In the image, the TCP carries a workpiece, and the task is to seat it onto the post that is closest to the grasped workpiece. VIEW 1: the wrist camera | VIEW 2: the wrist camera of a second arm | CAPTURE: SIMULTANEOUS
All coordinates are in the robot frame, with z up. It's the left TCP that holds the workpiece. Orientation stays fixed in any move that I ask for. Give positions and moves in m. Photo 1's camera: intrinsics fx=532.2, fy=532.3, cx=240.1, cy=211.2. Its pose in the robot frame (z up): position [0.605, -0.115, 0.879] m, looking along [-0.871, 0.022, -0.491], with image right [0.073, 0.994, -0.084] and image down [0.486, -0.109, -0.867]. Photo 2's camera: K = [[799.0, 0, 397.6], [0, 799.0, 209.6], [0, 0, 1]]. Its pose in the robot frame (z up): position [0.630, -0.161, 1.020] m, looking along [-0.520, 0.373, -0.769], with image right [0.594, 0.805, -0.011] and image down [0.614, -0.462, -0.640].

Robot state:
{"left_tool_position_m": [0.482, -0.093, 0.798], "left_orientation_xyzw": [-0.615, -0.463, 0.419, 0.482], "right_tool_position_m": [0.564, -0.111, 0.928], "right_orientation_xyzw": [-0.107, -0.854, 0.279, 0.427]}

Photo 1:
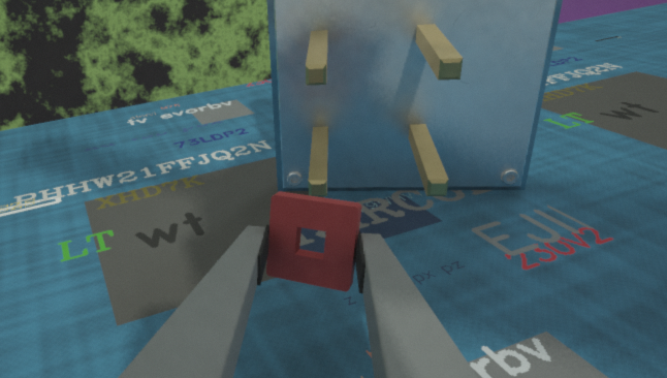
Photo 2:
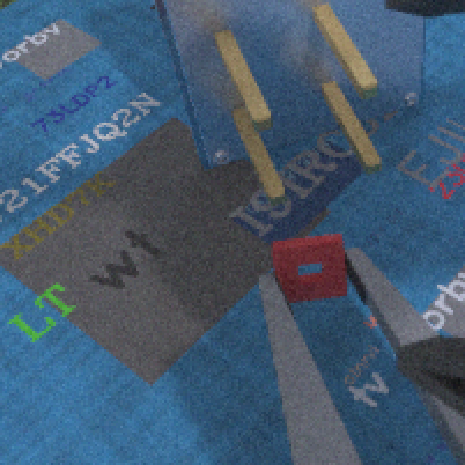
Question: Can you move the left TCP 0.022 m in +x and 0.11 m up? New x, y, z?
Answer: [0.504, -0.093, 0.908]
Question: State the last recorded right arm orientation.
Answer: [-0.107, -0.854, 0.279, 0.427]
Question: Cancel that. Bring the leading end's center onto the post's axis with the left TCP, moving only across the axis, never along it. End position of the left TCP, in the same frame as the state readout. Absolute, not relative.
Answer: [0.482, -0.093, 0.795]
